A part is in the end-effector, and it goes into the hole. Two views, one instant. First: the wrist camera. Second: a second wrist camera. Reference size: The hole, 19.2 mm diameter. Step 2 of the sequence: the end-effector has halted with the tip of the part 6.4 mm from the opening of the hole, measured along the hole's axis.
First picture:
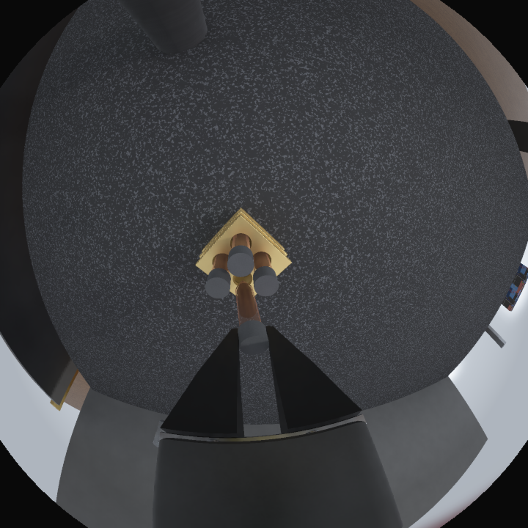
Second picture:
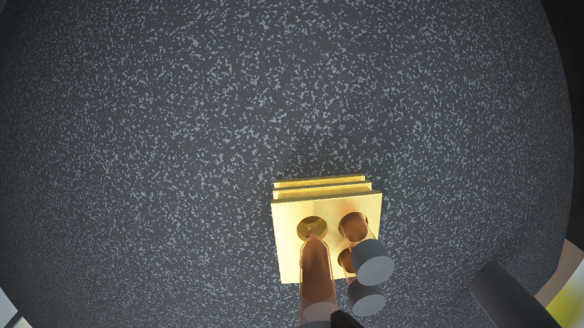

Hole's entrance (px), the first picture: (242, 278)
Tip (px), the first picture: (242, 282)
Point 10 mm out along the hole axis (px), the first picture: (242, 284)
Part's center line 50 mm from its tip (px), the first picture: (249, 317)
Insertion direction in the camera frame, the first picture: [-0.10, -0.44, 0.89]
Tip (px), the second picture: (313, 235)
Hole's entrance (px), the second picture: (312, 229)
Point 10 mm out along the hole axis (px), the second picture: (314, 239)
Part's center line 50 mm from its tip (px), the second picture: (318, 305)
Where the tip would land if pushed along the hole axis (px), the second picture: (312, 229)
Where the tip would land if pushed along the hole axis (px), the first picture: (242, 278)
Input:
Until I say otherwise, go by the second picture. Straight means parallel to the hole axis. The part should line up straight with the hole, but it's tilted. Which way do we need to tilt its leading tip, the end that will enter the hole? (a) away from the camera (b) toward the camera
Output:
a
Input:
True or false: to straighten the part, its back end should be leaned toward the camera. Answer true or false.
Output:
true
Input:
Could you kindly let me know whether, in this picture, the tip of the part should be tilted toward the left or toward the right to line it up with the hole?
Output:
The tip should be tilted toward the left.
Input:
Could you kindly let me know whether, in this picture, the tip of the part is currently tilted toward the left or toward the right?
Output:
The tip is tilted toward the right.
